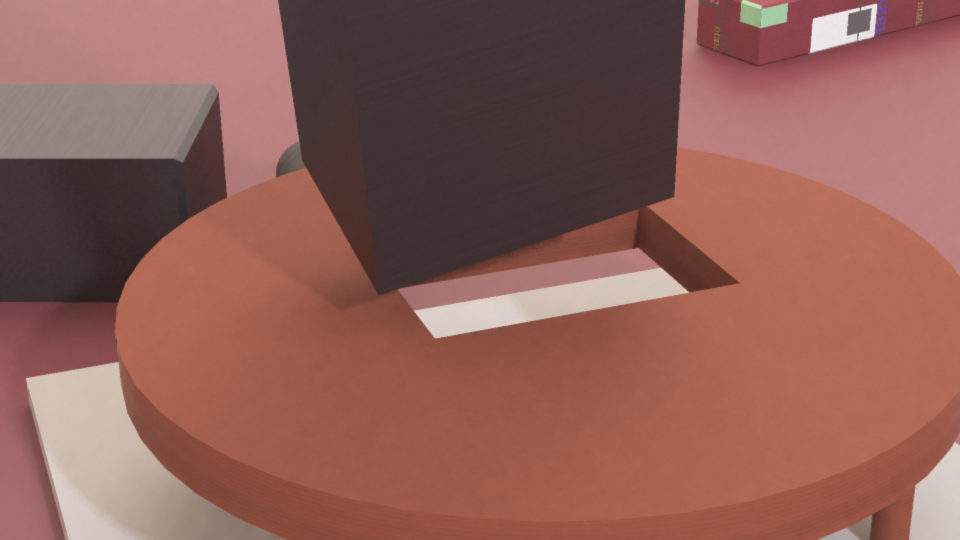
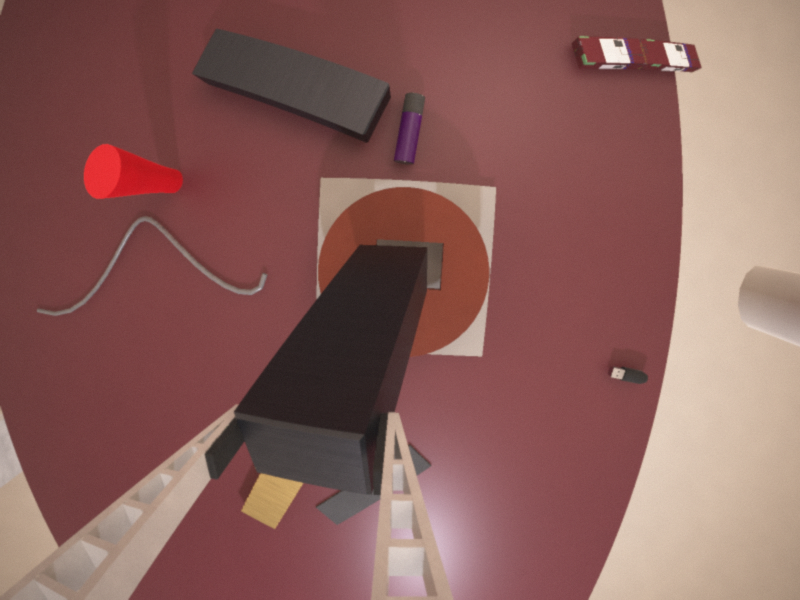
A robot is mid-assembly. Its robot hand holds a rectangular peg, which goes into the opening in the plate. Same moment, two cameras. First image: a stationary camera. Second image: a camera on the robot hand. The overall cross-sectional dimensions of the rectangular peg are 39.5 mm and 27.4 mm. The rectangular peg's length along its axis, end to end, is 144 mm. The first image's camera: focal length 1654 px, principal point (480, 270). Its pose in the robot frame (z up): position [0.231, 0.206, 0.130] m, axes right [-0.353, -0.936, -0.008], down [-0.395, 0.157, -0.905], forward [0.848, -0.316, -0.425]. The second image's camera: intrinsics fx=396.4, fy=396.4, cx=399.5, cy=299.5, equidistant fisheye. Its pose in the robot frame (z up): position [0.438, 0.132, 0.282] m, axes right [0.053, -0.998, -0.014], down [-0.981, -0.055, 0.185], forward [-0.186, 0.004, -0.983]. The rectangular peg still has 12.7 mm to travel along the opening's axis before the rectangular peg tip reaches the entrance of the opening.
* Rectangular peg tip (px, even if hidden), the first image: (485, 185)
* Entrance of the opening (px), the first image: (546, 263)
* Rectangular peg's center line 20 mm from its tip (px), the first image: (478, 58)
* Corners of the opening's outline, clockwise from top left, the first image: (363, 244), (640, 200), (740, 283), (435, 338)
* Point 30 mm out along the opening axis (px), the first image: (548, 45)
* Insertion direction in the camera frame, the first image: [0.01, 0.91, 0.43]
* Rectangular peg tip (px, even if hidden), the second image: (394, 267)
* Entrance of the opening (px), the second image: (408, 264)
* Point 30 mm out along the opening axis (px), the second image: (409, 270)
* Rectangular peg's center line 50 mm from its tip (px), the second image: (374, 307)
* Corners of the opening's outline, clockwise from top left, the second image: (376, 239), (443, 243), (440, 290), (374, 286)
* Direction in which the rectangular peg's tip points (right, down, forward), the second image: [0.17, -0.45, 0.87]
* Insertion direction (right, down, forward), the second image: [0.01, -0.19, 0.98]
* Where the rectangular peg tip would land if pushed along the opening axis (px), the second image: (394, 265)
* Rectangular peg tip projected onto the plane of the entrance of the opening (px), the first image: (485, 275)
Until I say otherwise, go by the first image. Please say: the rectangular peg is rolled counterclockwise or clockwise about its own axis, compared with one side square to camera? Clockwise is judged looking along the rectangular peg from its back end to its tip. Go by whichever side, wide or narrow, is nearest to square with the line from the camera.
Counterclockwise
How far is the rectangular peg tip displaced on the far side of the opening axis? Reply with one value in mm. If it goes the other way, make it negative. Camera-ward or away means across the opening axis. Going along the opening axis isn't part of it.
-3.7
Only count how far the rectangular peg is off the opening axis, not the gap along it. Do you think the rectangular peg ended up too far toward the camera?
Yes
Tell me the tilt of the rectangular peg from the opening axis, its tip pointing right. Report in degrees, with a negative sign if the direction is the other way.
1.5
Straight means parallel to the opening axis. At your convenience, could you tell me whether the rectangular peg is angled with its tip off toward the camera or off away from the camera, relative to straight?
Away
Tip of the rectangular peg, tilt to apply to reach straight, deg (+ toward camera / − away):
19.0°
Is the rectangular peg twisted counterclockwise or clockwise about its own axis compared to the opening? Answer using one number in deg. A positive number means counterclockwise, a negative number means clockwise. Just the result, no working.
2.6
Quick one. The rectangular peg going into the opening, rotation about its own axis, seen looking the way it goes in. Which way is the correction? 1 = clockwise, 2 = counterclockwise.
1
